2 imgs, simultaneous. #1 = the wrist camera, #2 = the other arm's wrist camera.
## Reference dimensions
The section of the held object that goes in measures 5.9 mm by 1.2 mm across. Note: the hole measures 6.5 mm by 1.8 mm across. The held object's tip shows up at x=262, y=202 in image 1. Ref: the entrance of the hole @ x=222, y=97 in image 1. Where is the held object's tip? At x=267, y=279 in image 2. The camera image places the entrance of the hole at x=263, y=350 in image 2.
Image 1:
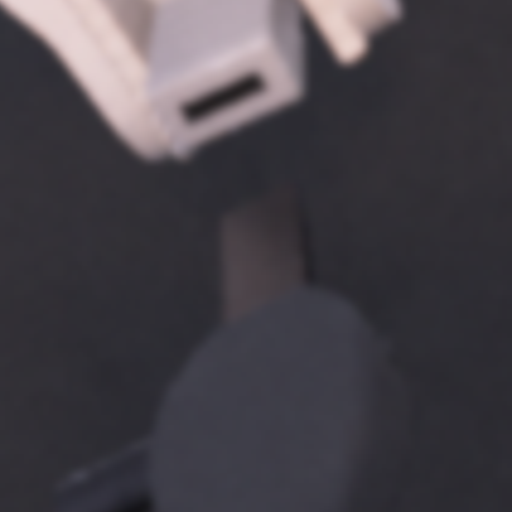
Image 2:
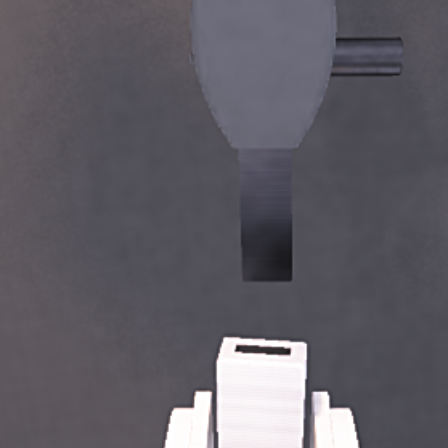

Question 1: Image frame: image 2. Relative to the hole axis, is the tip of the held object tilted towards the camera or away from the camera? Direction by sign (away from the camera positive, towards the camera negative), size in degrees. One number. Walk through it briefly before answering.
If it were straight, the held object would be seen about 64° from end-on
It's seen about 66° from end-on
Its rear end leans 66 - 64 = 2° away from the camera, so its tip points towards the camera
=> -2
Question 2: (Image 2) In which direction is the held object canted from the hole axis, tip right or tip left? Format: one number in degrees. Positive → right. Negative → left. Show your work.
Tip at x=267, y=279
30 mm back along its center line: x=263, y=19
If it were straight, that would be at x=271, y=20
The difference has a component of 7.8 px left
At about 9.57 px/mm, that's 7.8 / 9.57 = 0.8 mm
Its rear end leans asin(0.8 / 30) = 2° that way, so its tip points right
=> 2
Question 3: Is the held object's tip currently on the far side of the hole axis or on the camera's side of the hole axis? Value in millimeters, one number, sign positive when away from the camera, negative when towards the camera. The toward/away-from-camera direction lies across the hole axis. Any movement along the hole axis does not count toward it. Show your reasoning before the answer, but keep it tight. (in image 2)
Image 2: tip at x=267, y=279, hole at x=263, y=350
Image 1: tip at x=262, y=202, hole at x=222, y=97
Let g be the gap along the axis, d the offset away from image 2's camera, and s the offset to the right in image 2
s ≈ 0.4 mm
In image 2 it looks 8.3 mm out along the axis: 0.85 g + 0.53 d = 8.3
In image 1 it looks 3.2 mm across the axis (right is positive): 0.59 d - 0.81 s = 3.2
Solving: g = 6.0 mm, d = 6.0 mm
=> 6.0
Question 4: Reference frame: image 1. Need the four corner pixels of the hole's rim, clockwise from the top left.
x=176, y=106, x=258, y=68, x=269, y=89, x=188, y=126
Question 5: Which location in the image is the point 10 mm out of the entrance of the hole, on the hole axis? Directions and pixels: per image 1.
x=219, y=159
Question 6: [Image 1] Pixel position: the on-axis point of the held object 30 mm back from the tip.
x=280, y=448
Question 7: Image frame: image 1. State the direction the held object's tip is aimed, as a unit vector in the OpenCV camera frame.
[-0.06, -0.49, 0.87]
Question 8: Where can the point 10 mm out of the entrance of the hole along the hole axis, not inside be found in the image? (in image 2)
x=264, y=271
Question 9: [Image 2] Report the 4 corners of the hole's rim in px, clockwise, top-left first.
x=236, y=344, x=291, y=347, x=290, y=356, x=234, y=352
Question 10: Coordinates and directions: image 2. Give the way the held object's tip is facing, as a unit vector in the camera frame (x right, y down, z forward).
[0.02, 0.94, 0.35]
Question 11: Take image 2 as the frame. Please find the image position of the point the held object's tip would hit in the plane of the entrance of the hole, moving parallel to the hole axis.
x=266, y=324
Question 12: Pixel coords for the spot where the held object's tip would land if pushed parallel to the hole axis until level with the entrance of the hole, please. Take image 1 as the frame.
x=263, y=164
